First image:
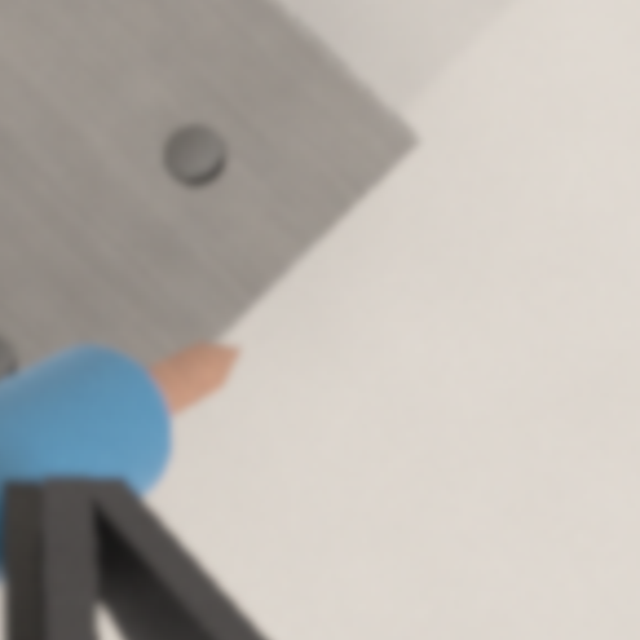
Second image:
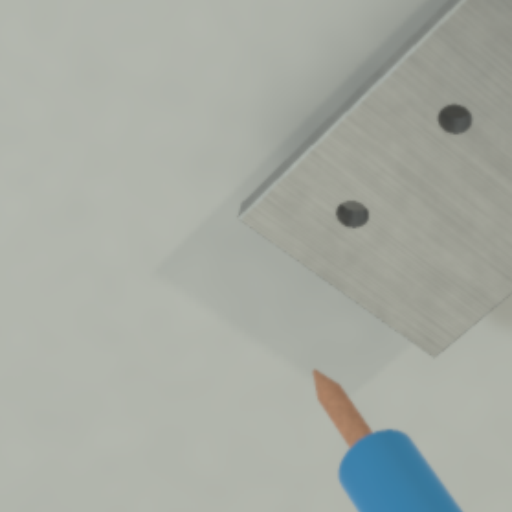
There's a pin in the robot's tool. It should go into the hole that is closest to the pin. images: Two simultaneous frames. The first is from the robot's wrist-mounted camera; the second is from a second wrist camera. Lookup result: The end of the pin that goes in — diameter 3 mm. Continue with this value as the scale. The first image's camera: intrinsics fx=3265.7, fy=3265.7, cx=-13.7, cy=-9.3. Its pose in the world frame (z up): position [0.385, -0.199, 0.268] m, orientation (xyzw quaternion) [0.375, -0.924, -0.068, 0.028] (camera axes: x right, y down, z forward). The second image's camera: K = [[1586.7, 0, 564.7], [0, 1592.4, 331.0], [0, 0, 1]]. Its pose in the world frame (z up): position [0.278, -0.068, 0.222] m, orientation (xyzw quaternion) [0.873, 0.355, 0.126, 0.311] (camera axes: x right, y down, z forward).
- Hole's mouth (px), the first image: (194, 155)
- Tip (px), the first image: (237, 350)
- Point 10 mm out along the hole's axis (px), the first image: (204, 185)
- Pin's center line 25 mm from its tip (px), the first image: (34, 460)
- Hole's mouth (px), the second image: (352, 214)
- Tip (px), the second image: (314, 370)
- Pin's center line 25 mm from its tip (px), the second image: (404, 504)
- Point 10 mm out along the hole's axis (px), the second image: (344, 258)
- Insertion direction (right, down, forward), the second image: [0.00, -0.63, 0.78]
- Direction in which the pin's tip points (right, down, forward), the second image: [-0.49, -0.54, 0.68]
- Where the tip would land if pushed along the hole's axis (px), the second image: (348, 189)
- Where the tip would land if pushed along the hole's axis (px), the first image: (197, 213)
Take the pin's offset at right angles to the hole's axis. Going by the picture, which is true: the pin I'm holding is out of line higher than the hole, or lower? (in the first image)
lower
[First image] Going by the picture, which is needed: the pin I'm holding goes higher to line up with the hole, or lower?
higher
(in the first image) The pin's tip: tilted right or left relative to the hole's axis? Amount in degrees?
Right, 29°
